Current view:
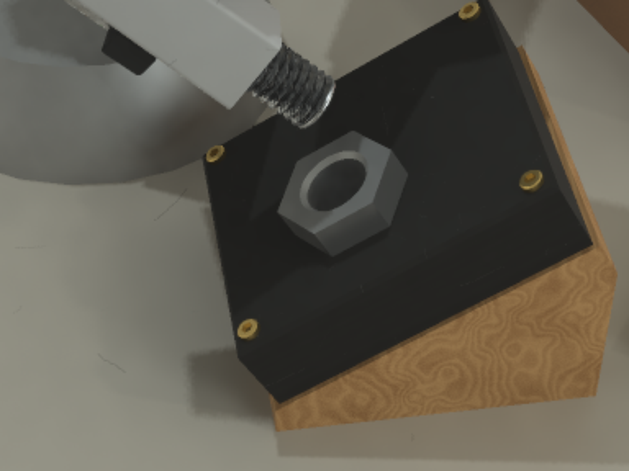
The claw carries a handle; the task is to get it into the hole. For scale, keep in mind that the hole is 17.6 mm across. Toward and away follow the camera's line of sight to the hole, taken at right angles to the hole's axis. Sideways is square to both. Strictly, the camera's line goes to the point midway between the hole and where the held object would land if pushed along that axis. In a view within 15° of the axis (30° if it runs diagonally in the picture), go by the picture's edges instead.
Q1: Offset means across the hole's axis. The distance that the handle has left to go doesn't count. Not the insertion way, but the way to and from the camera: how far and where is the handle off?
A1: 12.7 mm too far from the camera
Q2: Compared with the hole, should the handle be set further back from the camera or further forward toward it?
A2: Further forward
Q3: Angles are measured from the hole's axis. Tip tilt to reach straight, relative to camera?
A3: 16° away from the camera.
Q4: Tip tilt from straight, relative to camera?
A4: 16° toward the camera.
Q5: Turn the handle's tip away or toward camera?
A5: away
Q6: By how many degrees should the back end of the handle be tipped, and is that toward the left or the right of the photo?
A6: 18°, toward the right.
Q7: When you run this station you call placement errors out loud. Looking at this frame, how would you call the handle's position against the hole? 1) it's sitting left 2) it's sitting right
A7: 2
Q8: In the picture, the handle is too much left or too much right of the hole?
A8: Too much right
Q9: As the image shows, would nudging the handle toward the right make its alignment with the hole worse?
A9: Yes
